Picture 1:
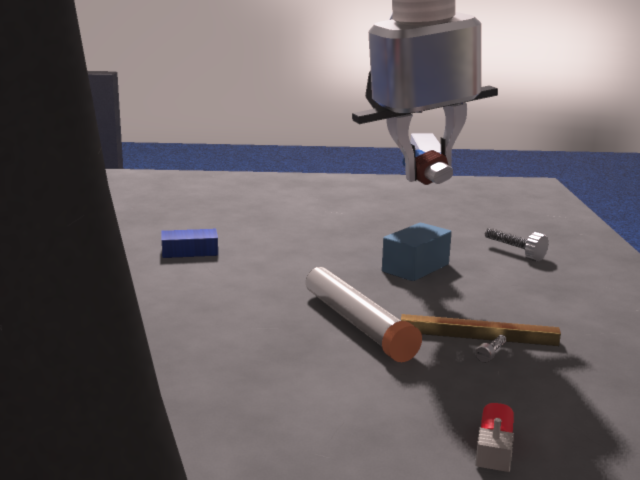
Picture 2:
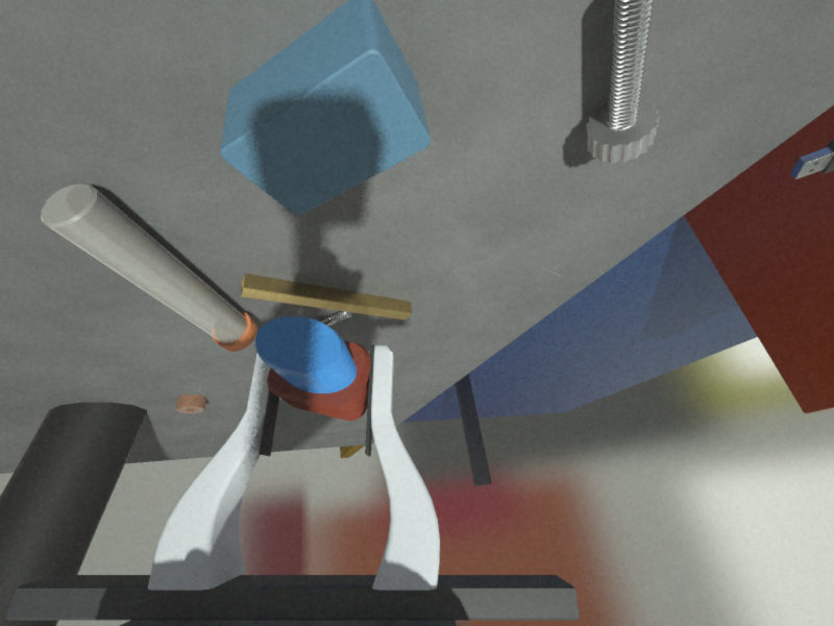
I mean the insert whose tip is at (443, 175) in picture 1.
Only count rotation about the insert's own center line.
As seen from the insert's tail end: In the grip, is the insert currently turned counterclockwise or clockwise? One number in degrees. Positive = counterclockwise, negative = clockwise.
-13
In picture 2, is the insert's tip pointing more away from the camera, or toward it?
away
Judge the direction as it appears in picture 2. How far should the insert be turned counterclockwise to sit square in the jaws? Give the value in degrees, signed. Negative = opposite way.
+13
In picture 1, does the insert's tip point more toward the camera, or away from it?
toward
